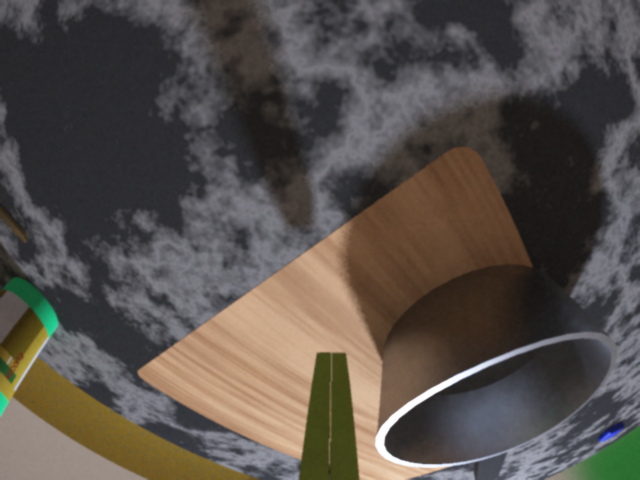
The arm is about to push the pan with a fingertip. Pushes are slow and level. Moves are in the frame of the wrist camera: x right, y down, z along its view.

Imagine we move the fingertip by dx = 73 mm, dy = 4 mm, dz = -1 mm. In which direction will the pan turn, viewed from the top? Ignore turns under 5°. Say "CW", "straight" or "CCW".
CW

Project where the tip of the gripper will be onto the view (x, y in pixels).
[493, 357]

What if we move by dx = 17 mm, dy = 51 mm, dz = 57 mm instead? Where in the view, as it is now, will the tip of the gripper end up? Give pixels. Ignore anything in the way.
[354, 401]
